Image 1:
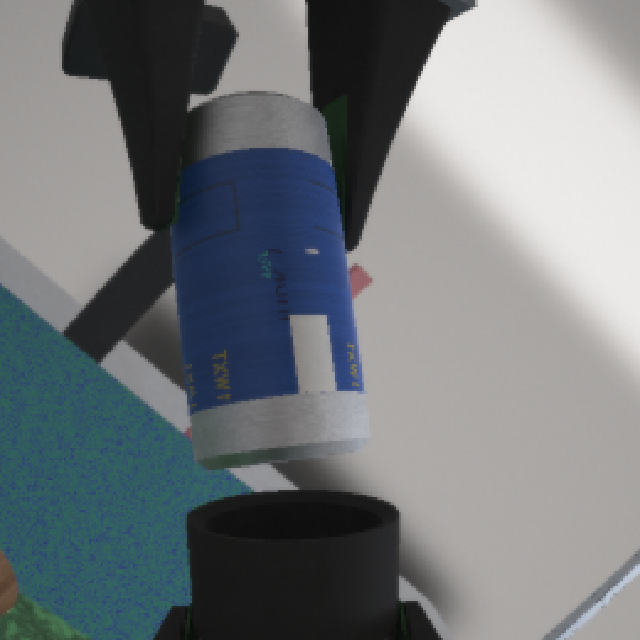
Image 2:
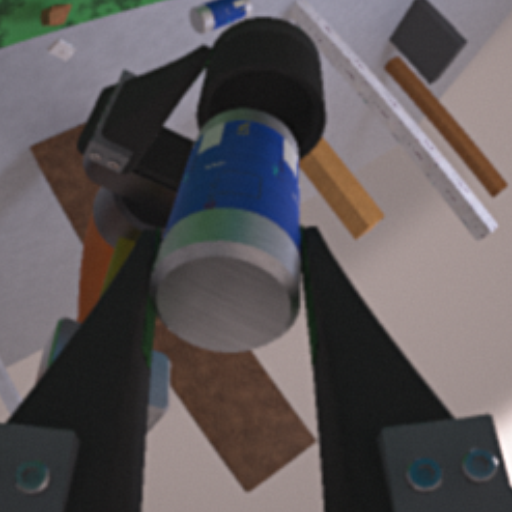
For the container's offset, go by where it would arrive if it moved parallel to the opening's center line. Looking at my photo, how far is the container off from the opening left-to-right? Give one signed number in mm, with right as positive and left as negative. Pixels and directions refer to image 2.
-3.7 mm

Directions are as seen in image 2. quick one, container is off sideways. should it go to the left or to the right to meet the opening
to the right

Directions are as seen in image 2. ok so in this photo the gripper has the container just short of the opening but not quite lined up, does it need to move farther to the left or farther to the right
farther to the right

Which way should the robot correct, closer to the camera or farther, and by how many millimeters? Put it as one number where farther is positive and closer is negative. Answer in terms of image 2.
-4.8 mm

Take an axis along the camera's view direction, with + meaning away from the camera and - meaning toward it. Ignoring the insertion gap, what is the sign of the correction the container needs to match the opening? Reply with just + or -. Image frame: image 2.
-

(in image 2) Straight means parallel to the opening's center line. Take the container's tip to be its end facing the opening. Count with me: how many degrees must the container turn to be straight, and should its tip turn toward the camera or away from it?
11 degrees, toward the camera.
